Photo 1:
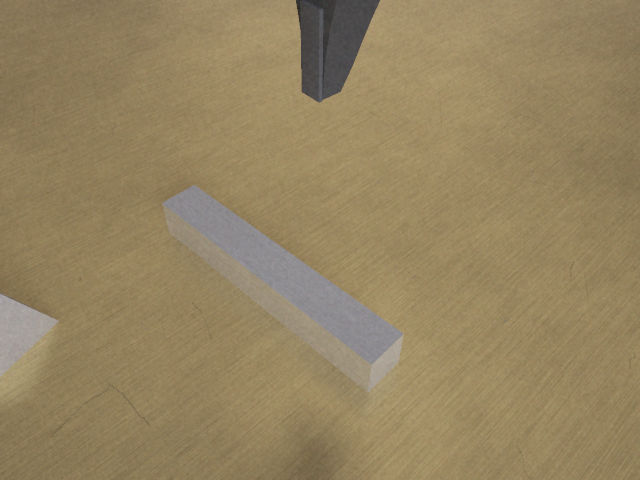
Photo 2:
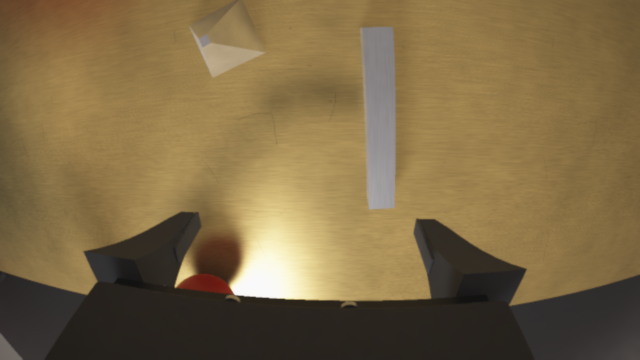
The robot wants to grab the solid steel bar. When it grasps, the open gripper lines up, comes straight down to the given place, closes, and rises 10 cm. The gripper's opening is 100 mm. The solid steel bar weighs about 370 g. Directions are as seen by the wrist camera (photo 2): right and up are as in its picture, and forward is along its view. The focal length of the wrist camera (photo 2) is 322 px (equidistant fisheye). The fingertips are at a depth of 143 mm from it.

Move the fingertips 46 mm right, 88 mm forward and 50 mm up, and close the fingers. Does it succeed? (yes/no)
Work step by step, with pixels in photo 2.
Open fingertips: (304, 136) and (438, 141)
Their height above the table: 3 mm
Way in: clear.
The fingers overlap it by 17 mm from their tips.
Width at the pads: 19 mm
Once gripped, the pads press on it head-on.
Weight: about 370 g
Center of mass: (379, 121), 15 mm horizontally from the middle of where it's gripped
The pads can hold that.
Answer: yes

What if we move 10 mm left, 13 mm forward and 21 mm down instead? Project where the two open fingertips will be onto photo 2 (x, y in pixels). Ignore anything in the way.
(192, 253) and (385, 262)

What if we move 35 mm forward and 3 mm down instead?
(222, 217) and (397, 222)
